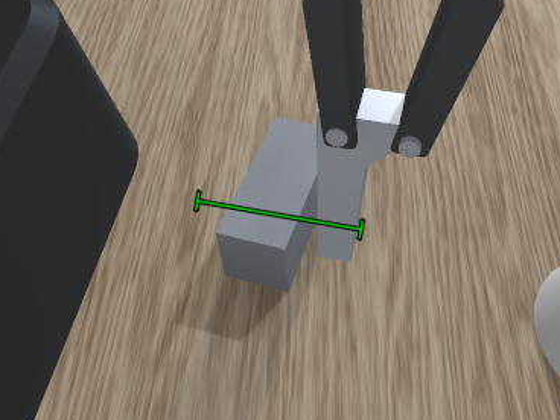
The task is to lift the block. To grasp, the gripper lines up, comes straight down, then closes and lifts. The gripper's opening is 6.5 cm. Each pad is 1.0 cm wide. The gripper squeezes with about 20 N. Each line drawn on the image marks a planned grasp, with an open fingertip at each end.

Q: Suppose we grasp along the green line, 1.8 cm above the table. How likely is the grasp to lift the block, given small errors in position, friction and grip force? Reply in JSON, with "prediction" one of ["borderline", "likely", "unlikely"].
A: {"prediction": "likely"}
